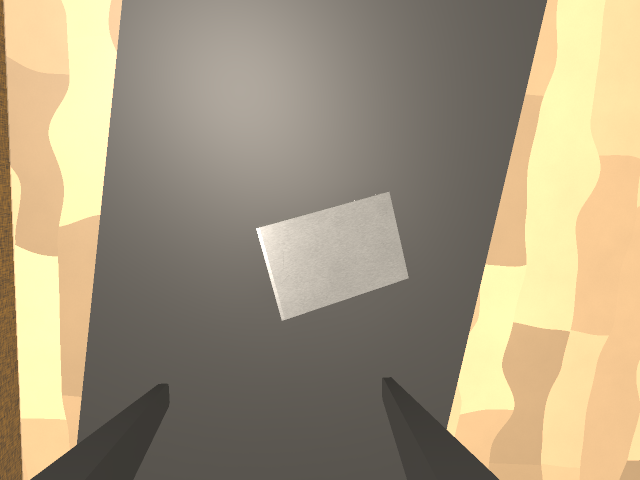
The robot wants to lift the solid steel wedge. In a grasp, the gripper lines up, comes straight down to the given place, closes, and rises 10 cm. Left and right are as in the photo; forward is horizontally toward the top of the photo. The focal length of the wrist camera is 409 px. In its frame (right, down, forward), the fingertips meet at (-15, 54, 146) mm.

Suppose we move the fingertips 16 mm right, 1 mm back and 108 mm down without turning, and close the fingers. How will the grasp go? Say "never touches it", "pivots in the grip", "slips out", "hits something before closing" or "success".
slips out

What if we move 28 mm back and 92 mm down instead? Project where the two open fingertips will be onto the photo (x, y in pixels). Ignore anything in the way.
(222, 356) and (350, 353)

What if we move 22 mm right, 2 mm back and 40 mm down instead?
(246, 352) and (412, 347)
